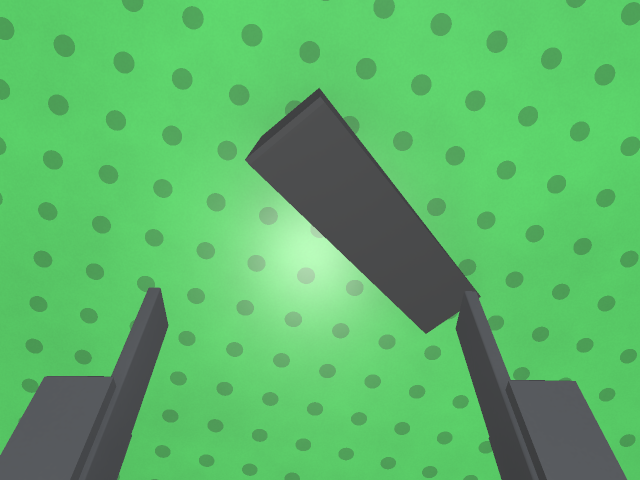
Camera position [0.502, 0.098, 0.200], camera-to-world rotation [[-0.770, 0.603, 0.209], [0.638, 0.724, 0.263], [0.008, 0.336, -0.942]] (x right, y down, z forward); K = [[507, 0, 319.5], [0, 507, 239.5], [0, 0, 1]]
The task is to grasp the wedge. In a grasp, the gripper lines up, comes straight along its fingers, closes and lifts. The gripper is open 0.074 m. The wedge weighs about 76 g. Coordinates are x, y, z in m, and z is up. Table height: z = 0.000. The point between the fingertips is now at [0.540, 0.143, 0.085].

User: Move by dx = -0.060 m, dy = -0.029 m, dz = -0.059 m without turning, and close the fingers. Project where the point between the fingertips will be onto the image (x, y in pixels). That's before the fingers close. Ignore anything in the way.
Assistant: [400, 53]

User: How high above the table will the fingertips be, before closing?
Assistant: 0.026 m

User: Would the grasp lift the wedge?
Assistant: No.
